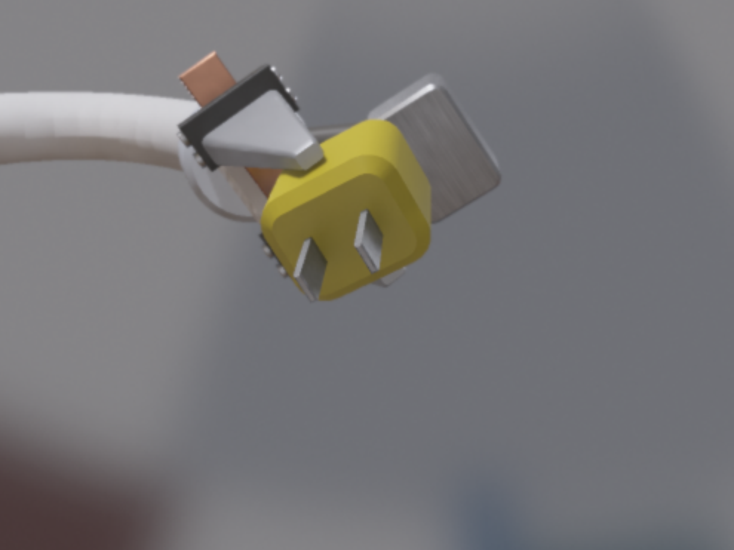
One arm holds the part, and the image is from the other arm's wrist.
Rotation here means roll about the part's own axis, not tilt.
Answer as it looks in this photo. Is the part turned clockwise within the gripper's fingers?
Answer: yes

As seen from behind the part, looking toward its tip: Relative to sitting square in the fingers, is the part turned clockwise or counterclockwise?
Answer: counterclockwise

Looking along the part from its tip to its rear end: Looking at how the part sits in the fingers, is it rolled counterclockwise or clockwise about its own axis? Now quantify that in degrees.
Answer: 5° clockwise

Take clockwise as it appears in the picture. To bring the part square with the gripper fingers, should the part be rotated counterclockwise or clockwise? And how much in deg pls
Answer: 5° counterclockwise
